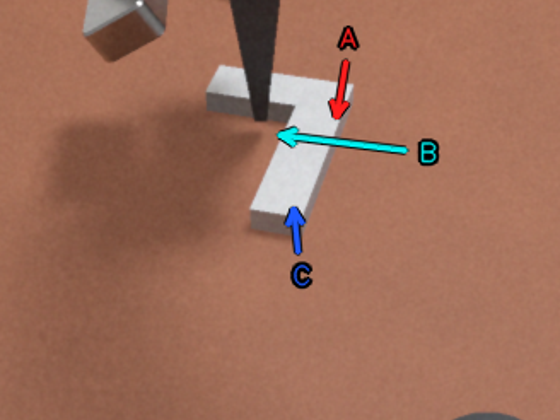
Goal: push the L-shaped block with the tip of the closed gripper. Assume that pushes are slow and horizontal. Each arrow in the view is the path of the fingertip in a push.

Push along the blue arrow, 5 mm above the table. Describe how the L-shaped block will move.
It slides along with almost no turn.
